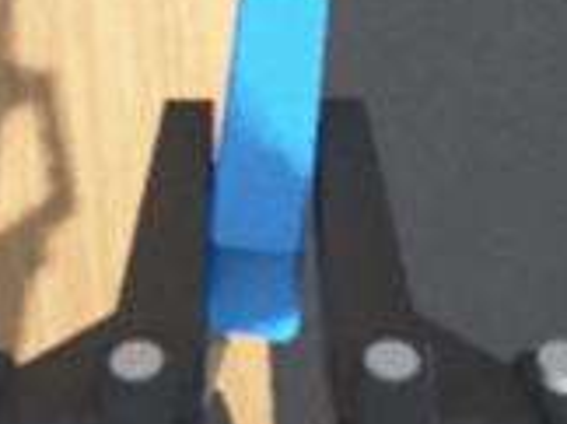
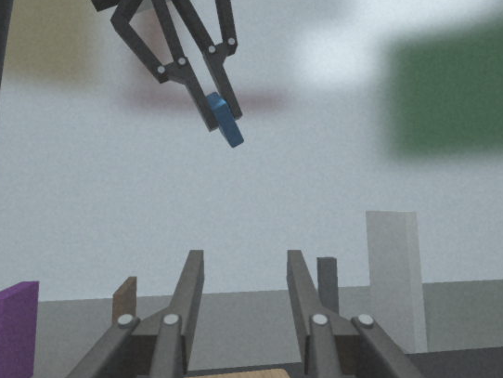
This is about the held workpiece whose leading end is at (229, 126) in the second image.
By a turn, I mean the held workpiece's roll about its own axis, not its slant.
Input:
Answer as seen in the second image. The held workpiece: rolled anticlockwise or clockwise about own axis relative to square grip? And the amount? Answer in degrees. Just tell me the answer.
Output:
6° anticlockwise
